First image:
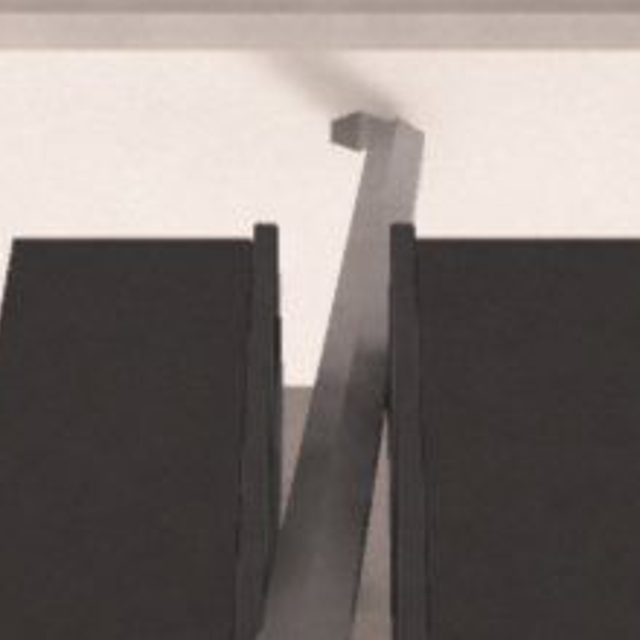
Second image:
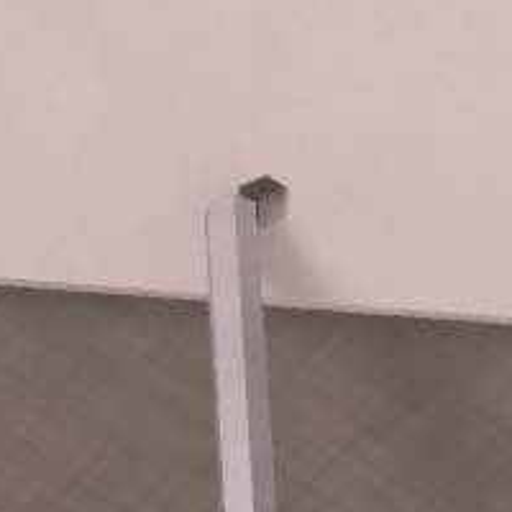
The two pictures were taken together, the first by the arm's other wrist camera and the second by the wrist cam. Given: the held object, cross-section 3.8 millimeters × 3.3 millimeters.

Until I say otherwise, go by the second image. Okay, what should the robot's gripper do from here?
Tilt the held object's tail end 31 deg nearer to the camera, pivoting on its leading end. Shift the held object 2.3 mm to the right. Then push it straight in.
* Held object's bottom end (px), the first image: [397, 144]
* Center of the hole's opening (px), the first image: [359, 132]
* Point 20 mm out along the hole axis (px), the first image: [360, 420]
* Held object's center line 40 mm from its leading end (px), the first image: [330, 503]
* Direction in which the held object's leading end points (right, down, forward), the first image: [0.09, -0.35, 0.93]
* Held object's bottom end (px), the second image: [229, 206]
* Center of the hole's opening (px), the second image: [263, 202]
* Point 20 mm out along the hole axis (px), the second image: [276, 364]
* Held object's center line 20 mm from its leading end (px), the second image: [246, 477]
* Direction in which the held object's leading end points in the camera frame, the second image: [-0.03, -0.95, 0.32]
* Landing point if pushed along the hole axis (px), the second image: [229, 199]
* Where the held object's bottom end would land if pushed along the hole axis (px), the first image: [397, 132]
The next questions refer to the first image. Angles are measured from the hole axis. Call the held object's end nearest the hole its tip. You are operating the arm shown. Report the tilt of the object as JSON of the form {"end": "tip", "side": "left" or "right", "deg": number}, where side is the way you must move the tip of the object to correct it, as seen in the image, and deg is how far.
{"end": "tip", "side": "left", "deg": 5}
